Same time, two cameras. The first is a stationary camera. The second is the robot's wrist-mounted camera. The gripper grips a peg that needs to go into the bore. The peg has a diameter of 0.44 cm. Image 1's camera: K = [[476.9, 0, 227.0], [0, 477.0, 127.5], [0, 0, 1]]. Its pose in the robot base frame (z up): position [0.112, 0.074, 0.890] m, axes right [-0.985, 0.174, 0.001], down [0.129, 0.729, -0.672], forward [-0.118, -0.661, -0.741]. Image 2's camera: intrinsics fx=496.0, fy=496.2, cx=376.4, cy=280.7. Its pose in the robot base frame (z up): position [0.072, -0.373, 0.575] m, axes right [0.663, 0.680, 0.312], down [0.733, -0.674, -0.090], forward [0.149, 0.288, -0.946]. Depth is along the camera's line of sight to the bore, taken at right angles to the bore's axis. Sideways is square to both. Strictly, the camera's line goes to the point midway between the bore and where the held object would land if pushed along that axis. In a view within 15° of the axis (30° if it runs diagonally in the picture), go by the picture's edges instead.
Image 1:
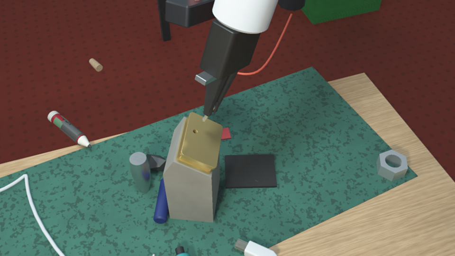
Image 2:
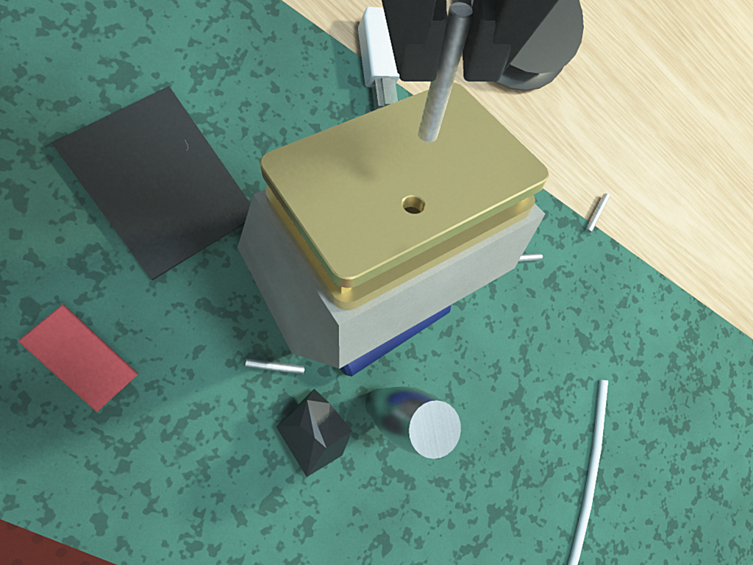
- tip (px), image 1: (203, 120)
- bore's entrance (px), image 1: (195, 131)
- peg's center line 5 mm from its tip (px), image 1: (205, 117)
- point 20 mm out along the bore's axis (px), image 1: (202, 122)
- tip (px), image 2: (427, 135)
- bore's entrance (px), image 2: (413, 204)
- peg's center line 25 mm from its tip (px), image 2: (455, 31)
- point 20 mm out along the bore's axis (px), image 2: (424, 148)
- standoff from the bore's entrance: 23.9 mm
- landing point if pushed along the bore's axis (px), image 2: (413, 204)
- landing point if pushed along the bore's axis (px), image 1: (195, 131)

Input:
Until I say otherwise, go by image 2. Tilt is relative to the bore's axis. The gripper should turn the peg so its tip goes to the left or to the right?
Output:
So the tip goes to the right.
